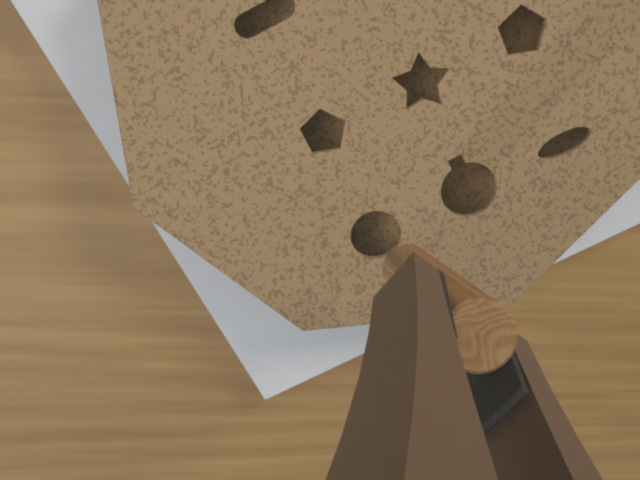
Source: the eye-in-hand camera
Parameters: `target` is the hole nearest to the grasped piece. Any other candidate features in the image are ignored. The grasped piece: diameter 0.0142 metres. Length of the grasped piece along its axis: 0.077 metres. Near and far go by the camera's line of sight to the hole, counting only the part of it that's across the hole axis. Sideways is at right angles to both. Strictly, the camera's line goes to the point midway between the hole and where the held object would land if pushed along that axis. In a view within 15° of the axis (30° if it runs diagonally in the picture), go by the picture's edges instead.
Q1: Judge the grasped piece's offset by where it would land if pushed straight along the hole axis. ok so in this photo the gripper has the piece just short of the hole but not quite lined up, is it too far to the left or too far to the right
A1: too far to the right

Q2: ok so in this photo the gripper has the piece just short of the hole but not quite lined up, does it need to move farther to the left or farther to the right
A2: farther to the left

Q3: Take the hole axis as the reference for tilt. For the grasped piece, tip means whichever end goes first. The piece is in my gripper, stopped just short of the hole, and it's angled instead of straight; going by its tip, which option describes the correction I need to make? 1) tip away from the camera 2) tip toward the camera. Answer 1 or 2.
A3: 2

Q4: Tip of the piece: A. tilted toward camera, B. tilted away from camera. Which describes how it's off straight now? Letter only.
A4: B

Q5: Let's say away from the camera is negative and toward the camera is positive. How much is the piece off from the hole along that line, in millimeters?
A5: +1.4 mm

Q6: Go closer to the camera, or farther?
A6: Farther.
